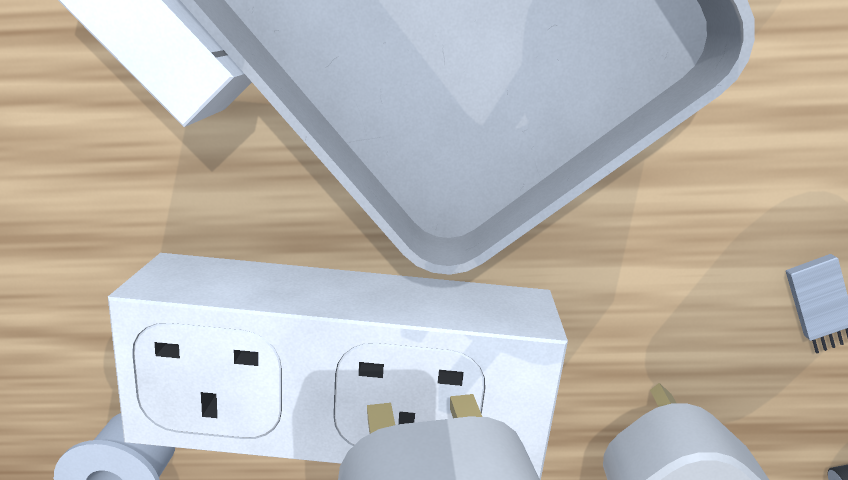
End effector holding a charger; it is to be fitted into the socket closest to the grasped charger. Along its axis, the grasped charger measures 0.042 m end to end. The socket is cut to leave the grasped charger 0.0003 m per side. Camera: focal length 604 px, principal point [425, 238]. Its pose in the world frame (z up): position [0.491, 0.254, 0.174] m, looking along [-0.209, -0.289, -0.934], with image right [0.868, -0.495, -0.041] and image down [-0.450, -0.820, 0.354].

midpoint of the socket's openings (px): [408, 402]
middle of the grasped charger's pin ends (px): [420, 433]
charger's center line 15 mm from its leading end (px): [430, 473]
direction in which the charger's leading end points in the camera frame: [-0.17, -0.36, 0.92]
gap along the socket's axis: 8.3 mm
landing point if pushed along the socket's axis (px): [422, 414]
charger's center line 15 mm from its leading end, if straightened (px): [417, 473]
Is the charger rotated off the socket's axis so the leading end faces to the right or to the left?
left
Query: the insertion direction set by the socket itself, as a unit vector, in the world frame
[0.00, 0.00, -1.00]
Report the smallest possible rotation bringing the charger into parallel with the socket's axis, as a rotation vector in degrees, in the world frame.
[-7, -10, 0]
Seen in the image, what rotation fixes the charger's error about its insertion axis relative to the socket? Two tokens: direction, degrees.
clockwise 5
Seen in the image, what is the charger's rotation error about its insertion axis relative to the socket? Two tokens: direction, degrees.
anticlockwise 5
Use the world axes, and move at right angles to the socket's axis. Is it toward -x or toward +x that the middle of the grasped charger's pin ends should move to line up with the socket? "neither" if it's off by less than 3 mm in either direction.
neither
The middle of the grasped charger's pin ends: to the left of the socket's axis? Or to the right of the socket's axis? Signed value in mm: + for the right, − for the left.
4.2
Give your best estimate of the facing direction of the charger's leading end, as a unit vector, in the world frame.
[-0.18, 0.11, -0.98]
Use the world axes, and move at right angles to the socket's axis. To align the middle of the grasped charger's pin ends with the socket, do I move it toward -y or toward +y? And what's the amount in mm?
+y, 5.3 mm
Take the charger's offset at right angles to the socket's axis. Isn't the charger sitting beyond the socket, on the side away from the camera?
Yes
